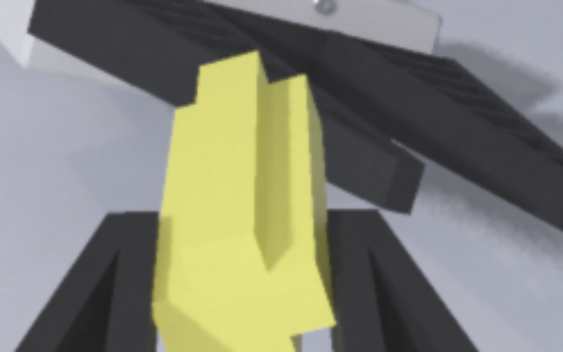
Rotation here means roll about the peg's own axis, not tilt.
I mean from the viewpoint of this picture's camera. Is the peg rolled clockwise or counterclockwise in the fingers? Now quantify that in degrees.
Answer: counterclockwise, 17°

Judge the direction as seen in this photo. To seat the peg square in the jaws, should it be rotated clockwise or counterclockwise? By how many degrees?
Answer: clockwise, 17°

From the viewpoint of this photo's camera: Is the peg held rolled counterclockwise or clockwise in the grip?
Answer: counterclockwise

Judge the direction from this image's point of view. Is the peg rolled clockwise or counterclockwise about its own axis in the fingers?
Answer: counterclockwise
